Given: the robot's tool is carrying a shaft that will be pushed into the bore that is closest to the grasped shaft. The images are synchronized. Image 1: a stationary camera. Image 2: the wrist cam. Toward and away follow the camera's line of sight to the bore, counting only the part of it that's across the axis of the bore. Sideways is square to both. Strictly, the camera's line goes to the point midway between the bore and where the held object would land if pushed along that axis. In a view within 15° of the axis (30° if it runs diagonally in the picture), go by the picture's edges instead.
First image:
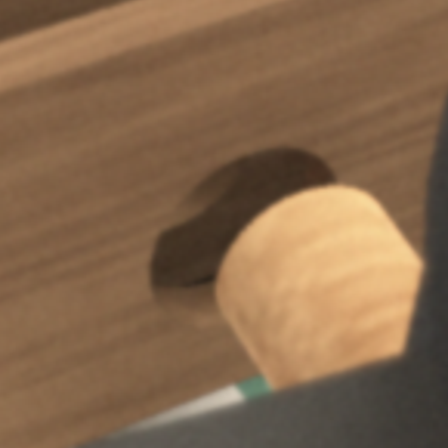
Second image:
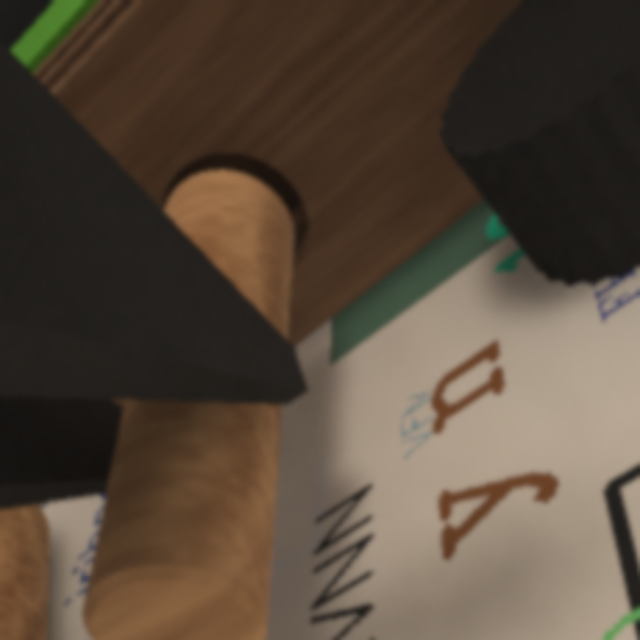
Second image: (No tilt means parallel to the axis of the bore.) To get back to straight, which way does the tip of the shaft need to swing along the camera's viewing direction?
Away from the camera
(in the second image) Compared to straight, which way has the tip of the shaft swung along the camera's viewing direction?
Toward the camera
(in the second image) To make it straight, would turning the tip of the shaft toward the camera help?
No
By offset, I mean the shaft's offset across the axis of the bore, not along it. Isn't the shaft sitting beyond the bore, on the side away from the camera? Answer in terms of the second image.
No
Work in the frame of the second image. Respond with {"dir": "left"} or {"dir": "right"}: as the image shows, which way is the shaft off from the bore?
{"dir": "left"}
